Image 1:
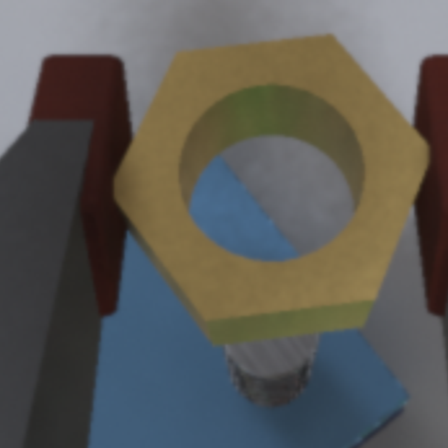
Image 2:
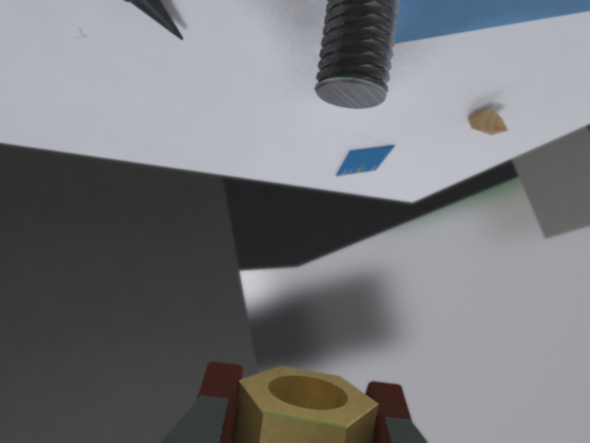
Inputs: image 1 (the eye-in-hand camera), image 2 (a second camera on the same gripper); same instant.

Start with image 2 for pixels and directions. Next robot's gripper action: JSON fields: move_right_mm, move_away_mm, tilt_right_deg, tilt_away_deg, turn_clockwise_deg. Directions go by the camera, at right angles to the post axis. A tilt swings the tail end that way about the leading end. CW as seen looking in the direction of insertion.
{"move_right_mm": 0.3, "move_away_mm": -0.1, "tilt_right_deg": 0, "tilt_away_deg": 0, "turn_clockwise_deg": 0}
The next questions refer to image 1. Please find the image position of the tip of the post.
(270, 328)
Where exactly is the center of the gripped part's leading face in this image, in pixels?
(271, 212)
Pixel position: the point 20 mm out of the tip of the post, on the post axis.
(270, 301)
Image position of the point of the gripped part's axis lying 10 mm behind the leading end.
(271, 182)
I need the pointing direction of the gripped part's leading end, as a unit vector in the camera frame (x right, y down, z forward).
[0.00, 0.34, 0.94]
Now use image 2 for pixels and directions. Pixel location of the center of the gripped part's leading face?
(307, 390)
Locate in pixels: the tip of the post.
(350, 96)
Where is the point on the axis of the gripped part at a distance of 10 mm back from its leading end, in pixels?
(301, 439)
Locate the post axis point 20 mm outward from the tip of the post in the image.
(337, 187)
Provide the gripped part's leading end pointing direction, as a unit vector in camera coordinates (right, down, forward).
[0.14, -0.99, 0.05]
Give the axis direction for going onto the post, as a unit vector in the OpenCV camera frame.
[0.14, -0.99, 0.05]
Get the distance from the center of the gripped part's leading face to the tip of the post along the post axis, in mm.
63.2 mm
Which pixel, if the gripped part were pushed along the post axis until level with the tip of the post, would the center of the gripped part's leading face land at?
(348, 96)
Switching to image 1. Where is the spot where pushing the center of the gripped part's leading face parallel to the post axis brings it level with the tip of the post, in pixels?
(271, 327)
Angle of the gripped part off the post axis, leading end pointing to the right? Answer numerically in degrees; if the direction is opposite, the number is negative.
0
